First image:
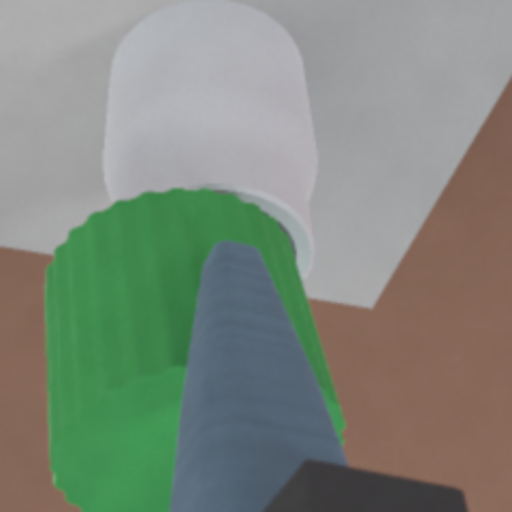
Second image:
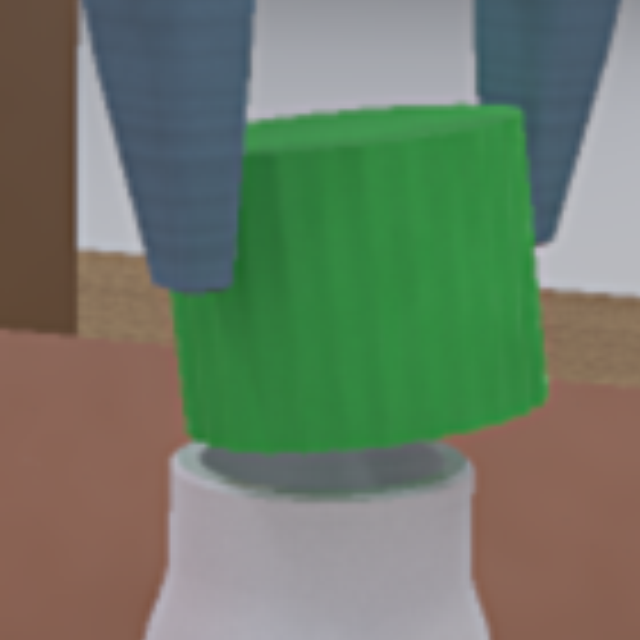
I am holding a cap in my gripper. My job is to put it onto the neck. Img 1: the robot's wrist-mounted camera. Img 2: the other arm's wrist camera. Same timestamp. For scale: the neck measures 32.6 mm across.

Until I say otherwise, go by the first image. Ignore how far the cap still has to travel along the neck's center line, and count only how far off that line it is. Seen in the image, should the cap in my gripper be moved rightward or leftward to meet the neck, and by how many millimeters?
Rightward, 6.8 mm

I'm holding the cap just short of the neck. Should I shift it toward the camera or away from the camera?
I should shift it away from the camera.

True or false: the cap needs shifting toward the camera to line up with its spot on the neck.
False

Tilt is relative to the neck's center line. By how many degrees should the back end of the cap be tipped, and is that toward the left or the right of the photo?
7°, toward the left.

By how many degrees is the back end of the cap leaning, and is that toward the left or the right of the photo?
7°, toward the right.
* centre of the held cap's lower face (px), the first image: [170, 280]
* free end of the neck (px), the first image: [213, 259]
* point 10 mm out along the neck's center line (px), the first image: [215, 308]
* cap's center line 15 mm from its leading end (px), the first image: [183, 358]
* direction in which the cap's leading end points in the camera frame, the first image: [-0.12, -0.64, 0.76]
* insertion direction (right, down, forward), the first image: [0.01, -0.66, 0.75]
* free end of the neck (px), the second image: [322, 458]
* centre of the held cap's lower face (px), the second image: [368, 412]
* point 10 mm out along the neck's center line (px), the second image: [324, 368]
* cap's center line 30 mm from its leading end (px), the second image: [339, 134]
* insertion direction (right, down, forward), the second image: [-0.05, 0.98, 0.20]
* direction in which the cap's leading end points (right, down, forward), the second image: [0.08, 0.98, 0.17]
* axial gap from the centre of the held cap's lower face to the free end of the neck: 6.5 mm
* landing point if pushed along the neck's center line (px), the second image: [367, 471]
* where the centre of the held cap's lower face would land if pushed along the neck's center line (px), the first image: [170, 249]
